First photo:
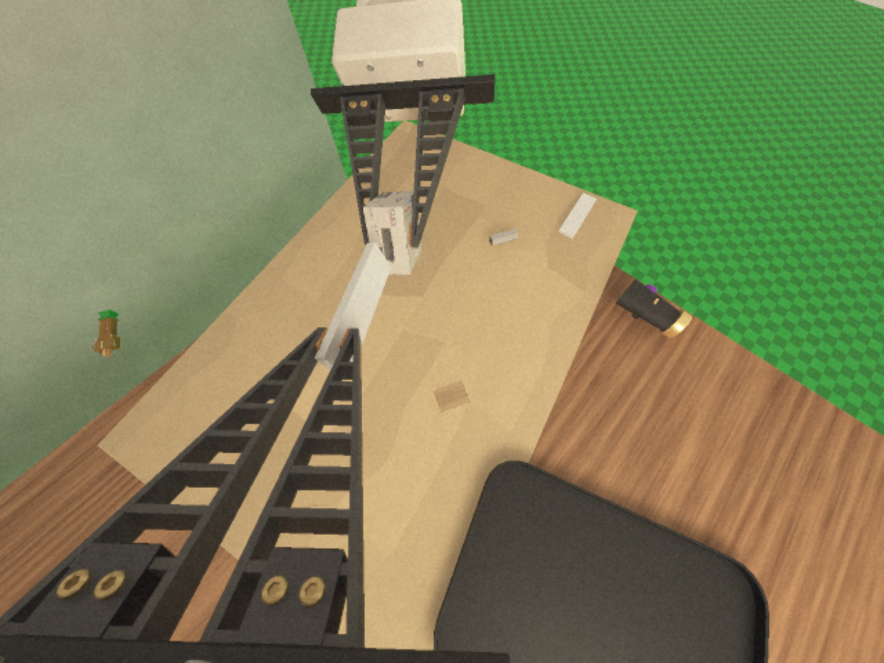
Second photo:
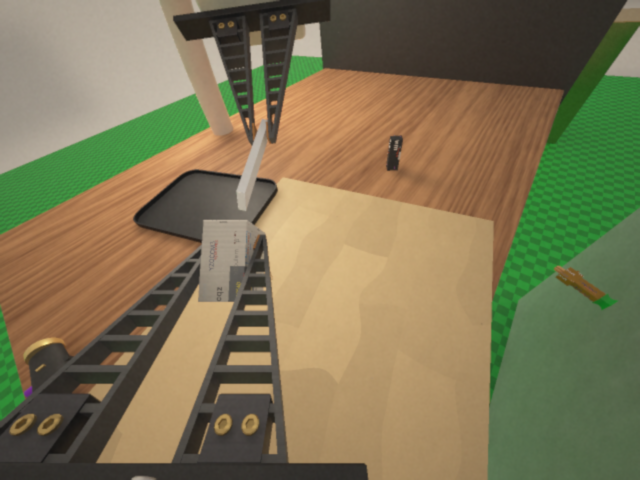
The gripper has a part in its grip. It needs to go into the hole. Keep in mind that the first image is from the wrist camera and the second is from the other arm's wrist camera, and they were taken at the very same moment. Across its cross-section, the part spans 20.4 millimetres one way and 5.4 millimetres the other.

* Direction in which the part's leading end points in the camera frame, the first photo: [0.18, -0.83, 0.53]
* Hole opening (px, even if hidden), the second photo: [240, 227]
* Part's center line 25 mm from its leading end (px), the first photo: [366, 286]
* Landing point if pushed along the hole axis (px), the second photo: [240, 227]

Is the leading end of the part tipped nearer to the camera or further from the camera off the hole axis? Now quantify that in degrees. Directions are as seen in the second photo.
Nearer, 19°

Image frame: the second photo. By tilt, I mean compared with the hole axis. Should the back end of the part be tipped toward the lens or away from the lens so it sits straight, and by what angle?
Toward the lens, 19°
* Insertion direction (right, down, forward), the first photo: [0.12, -0.57, 0.81]
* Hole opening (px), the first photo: [387, 245]
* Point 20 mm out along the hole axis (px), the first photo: [378, 256]

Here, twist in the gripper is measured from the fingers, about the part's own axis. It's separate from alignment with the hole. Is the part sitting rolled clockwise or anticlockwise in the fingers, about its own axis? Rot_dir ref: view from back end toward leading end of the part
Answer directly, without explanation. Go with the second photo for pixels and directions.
Anticlockwise
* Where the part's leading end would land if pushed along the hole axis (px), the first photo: [387, 245]
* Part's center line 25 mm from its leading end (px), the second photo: [250, 175]
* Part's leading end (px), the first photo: [379, 255]

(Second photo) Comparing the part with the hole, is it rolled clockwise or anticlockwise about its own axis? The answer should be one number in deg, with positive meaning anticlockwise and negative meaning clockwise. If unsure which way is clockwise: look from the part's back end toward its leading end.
13

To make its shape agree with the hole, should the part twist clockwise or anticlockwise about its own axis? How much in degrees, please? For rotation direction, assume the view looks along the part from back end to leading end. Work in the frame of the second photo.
Clockwise, 13°

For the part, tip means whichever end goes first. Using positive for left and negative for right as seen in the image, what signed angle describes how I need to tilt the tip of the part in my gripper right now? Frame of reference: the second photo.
-12°

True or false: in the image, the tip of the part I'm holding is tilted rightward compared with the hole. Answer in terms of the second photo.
False
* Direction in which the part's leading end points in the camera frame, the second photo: [-0.09, 0.87, -0.48]

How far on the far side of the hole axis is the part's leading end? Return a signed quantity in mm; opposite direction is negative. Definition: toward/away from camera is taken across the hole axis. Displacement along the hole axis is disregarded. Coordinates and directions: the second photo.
0.0
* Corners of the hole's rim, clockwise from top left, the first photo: [380, 228], [389, 228], [394, 260], [385, 260]

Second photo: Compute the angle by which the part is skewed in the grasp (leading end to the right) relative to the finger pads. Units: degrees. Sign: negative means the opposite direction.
-9
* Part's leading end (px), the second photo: [241, 201]

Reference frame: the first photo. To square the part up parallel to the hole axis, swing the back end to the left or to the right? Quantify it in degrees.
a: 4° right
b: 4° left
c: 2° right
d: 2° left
a

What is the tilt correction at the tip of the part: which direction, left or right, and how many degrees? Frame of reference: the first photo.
Left, 4°
